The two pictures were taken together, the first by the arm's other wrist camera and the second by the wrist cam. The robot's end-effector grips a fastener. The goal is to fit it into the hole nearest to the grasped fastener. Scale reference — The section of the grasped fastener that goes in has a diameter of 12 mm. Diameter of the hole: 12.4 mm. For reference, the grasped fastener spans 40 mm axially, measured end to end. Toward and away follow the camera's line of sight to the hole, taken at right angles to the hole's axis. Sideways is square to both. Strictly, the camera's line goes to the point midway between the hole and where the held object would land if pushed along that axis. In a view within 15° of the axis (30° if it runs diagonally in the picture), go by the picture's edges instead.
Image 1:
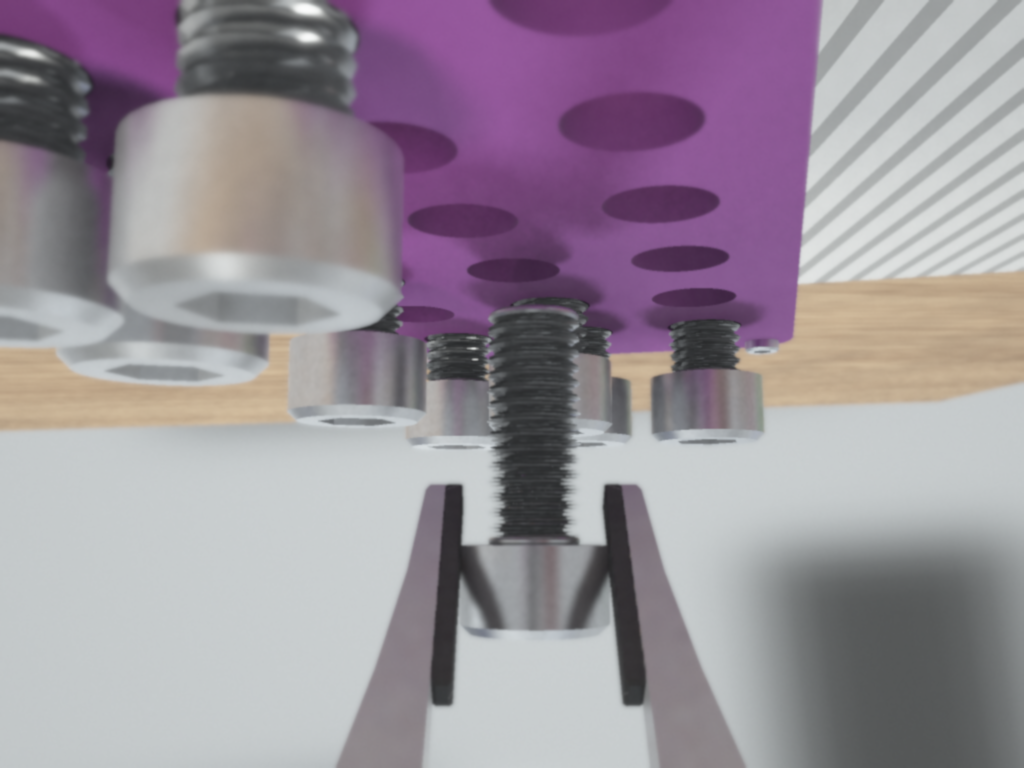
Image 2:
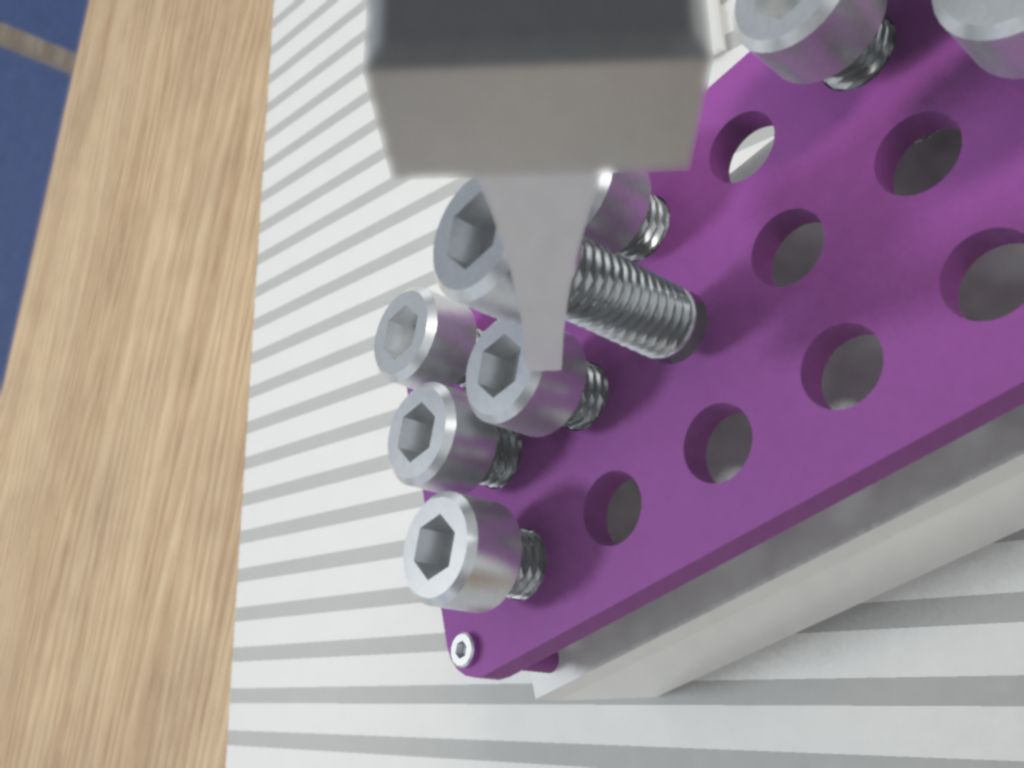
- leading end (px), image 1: [533, 314]
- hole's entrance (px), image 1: [513, 270]
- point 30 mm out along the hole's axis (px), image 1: [513, 498]
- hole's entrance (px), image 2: [676, 327]
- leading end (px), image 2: [667, 323]
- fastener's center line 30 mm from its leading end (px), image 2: [528, 256]
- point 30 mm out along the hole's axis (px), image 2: [545, 264]
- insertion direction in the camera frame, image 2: [0.73, 0.26, 0.64]
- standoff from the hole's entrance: 6.5 mm
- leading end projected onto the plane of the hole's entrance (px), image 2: [693, 335]
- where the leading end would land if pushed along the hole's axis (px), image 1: [533, 264]
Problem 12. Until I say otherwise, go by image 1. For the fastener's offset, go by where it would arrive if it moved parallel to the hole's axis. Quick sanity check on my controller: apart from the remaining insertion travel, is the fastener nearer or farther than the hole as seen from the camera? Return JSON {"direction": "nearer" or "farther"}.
{"direction": "nearer"}
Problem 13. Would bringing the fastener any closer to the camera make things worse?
Yes
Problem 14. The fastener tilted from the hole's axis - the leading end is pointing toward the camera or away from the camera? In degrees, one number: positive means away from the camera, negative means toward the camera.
0
